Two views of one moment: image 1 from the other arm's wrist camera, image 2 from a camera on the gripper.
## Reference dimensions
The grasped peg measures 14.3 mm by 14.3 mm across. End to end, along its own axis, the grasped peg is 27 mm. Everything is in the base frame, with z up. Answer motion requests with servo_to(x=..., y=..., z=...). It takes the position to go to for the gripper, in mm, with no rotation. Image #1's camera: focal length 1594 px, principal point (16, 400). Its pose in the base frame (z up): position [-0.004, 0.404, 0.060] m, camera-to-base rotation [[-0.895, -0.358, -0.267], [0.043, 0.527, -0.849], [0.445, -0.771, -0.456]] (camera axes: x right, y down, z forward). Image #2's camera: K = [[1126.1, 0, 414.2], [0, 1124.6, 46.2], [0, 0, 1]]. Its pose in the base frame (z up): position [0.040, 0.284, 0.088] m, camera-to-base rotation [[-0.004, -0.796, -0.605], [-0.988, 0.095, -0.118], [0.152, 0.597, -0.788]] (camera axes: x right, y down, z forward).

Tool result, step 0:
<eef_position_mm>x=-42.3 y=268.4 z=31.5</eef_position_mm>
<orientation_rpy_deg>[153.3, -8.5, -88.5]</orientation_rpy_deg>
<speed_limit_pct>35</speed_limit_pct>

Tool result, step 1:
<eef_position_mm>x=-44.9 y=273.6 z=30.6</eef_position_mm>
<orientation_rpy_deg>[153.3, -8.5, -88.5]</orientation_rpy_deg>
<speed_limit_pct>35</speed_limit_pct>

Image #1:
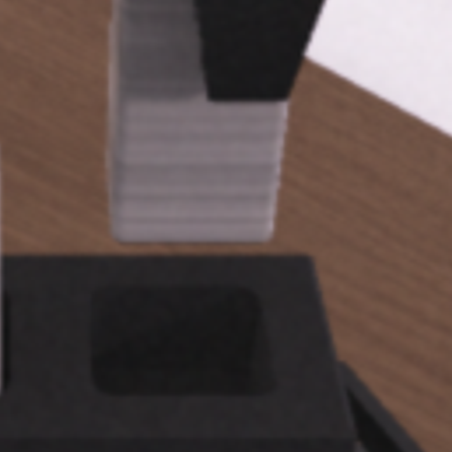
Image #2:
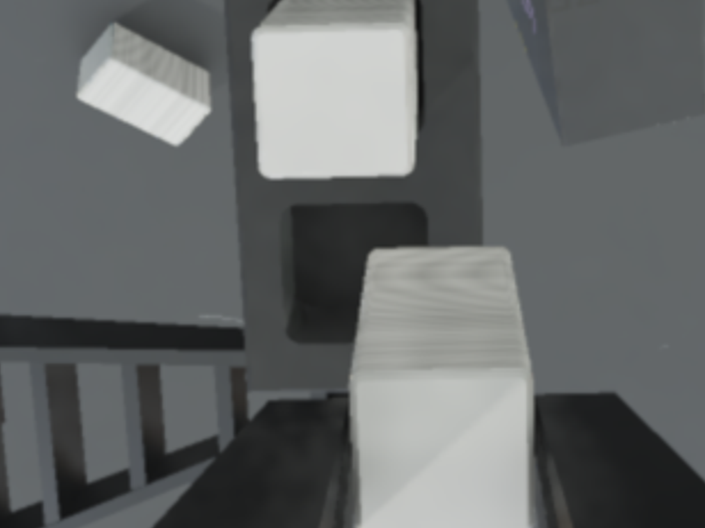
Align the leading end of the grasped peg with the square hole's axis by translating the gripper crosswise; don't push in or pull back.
servo_to(x=-44.5, y=282.7, z=28.9)
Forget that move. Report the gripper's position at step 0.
x=-42.3 y=268.4 z=31.5
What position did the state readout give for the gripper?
x=-44.9 y=273.6 z=30.6
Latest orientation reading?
[153.3, -8.5, -88.5]
